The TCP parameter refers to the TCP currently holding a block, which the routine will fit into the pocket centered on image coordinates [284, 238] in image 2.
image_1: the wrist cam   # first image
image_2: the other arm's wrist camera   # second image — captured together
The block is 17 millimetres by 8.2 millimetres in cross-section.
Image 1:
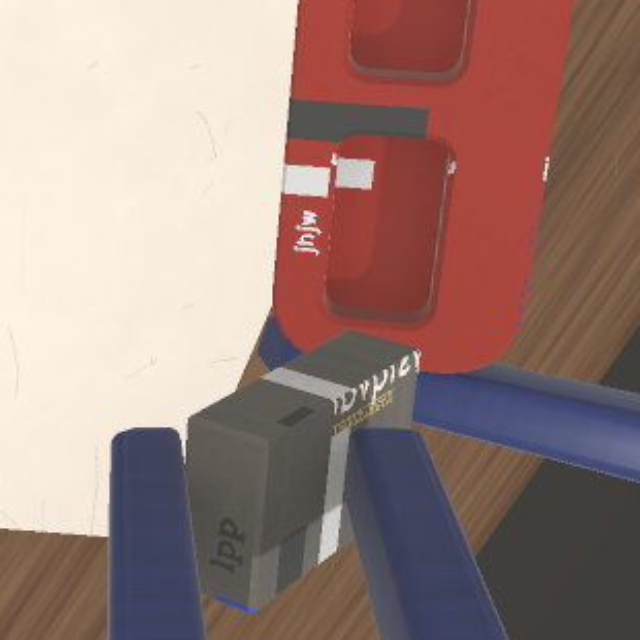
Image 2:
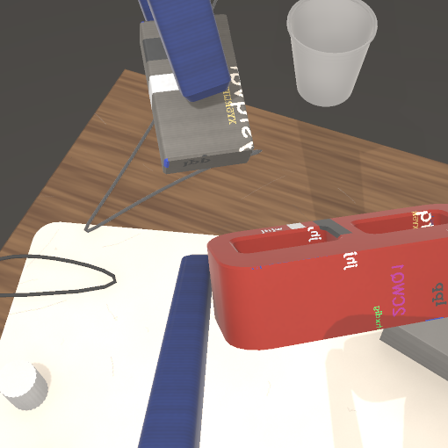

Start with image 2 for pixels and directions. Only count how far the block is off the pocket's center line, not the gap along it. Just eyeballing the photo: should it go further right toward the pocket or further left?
It should go further right.
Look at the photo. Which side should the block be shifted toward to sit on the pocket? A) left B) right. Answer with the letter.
B
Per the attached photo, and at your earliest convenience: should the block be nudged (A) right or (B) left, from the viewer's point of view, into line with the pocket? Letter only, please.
A
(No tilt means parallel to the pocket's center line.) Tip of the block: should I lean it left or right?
Left.
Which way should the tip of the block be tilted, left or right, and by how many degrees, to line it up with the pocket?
Left, 6 degrees
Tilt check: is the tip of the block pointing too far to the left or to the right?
right
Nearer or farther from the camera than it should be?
nearer
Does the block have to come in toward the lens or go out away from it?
out
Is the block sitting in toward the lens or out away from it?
in
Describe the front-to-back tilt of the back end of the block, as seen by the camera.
Leaning away from the camera
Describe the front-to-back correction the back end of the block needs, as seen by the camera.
Leaning toward the camera
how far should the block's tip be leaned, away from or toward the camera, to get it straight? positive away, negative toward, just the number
+27°
